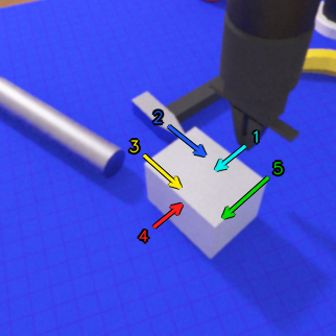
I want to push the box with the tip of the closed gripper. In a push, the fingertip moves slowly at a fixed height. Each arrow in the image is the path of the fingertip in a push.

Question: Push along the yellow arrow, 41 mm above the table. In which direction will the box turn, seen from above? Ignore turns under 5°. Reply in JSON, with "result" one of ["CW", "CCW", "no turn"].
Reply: {"result": "CCW"}
